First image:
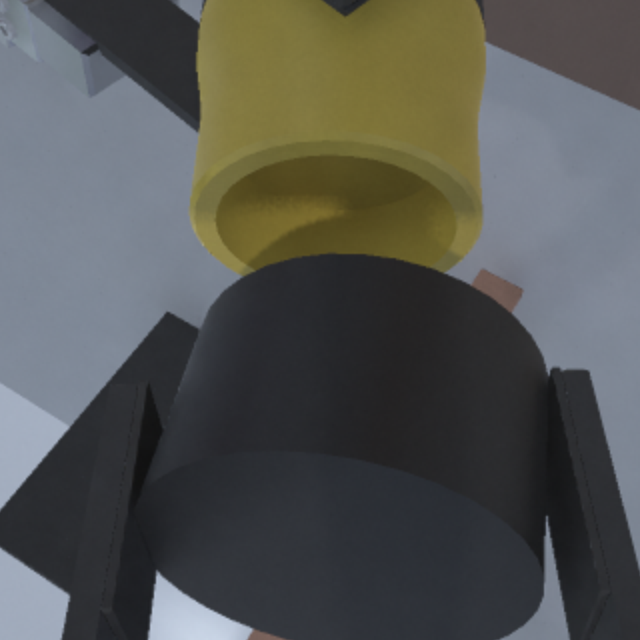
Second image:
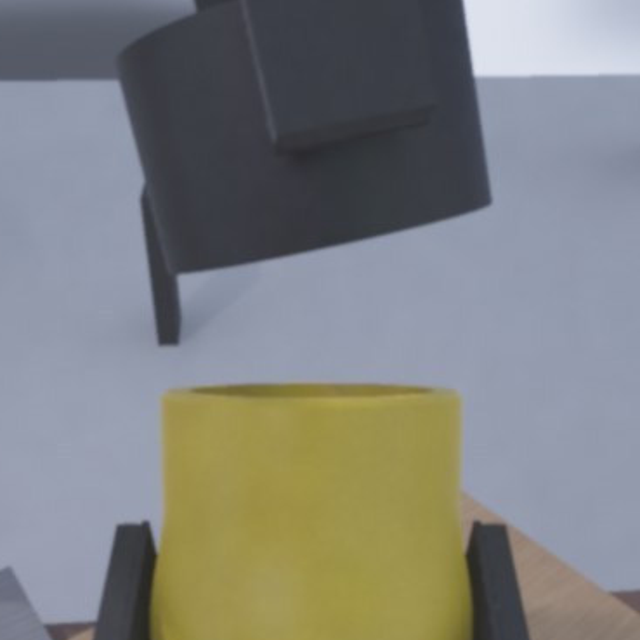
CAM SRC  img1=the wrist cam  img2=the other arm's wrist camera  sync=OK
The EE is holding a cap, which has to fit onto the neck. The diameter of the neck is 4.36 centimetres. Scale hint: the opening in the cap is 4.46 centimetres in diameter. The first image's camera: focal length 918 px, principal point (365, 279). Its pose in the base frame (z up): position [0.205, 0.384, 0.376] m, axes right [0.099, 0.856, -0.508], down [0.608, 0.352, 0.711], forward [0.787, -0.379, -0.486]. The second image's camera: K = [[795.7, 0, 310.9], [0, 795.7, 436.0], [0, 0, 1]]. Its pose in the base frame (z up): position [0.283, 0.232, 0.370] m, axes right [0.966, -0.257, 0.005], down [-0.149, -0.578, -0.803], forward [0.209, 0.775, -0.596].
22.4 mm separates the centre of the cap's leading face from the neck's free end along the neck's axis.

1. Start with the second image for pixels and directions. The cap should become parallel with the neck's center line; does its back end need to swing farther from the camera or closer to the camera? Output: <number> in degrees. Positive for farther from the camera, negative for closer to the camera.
10
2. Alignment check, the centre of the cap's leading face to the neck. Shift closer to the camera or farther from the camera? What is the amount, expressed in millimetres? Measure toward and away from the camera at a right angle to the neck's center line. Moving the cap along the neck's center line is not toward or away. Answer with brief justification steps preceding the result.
The second image: leading end at (328, 238), neck at (311, 389)
The first image: leading end at (370, 377), neck at (336, 229)
Let g be the gap along the axis, d the offset away from the second image's camera, and s the offset to the right in the second image
s ≈ 2.5 mm
In the second image it looks 22.7 mm out along the axis: 1.0 g + 0.06 d = 22.7
In the first image it looks 5.5 mm across the axis (right is positive): 1.0 d - 0.09 s = 5.5
Solving: g = 22.4 mm, d = 5.7 mm
Answer: Closer, 5.7 mm
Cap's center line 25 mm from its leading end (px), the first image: (340, 540)
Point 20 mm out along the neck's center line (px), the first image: (332, 351)
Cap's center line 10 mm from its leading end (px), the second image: (314, 169)
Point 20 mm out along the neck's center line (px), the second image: (311, 250)
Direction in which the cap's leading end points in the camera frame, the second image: [0.21, 0.94, 0.28]
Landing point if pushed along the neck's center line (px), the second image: (327, 387)
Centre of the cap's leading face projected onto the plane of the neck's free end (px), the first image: (372, 242)
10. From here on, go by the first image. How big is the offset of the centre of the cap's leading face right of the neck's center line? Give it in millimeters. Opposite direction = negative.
5.4
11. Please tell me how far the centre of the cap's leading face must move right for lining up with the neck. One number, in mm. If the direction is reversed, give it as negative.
-5.4
